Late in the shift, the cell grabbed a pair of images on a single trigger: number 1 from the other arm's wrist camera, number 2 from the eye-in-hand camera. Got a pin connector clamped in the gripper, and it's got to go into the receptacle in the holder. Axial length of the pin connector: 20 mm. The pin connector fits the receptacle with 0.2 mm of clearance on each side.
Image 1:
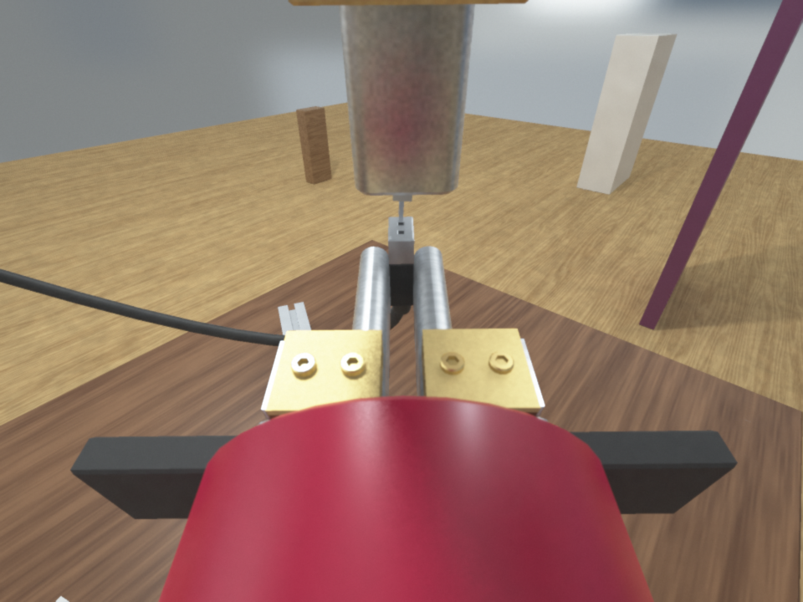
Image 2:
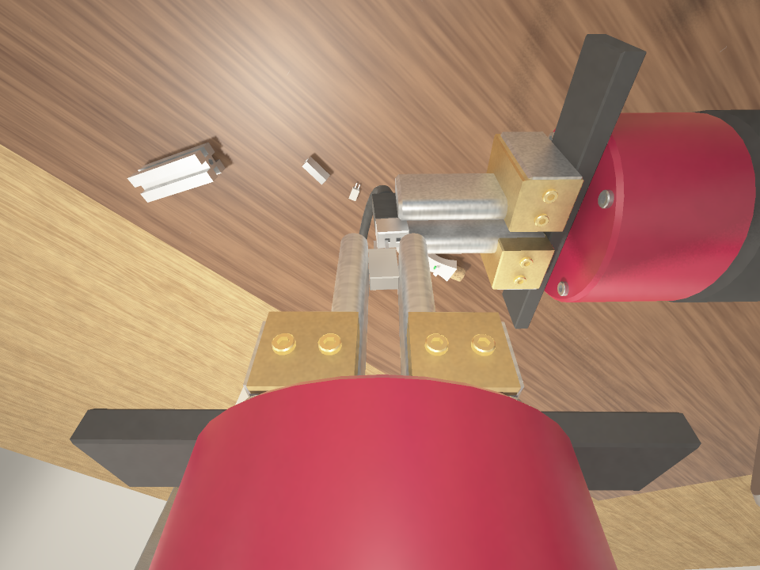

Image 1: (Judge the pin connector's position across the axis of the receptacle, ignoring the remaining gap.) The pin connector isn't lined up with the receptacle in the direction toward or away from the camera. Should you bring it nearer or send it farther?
Nearer
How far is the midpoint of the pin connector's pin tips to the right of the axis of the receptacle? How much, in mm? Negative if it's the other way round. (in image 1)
-0.1
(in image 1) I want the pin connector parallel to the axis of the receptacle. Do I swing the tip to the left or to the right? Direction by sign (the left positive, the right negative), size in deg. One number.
-3.4
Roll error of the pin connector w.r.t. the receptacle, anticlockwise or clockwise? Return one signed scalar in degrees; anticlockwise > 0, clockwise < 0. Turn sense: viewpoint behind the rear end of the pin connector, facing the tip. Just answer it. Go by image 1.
0.0
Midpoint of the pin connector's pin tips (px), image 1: (400, 217)
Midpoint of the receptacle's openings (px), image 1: (400, 227)
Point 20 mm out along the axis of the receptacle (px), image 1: (400, 149)
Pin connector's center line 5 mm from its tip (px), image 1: (401, 199)
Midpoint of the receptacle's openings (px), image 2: (393, 240)
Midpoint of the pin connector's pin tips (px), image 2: (380, 241)
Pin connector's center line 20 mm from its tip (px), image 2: (384, 283)
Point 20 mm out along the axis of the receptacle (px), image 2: (401, 284)
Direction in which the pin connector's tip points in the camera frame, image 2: [-0.05, -0.64, 0.76]
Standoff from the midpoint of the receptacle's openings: 0.3 mm
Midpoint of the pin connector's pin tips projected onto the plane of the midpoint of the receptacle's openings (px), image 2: (380, 241)
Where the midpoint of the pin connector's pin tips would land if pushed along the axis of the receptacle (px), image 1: (400, 218)
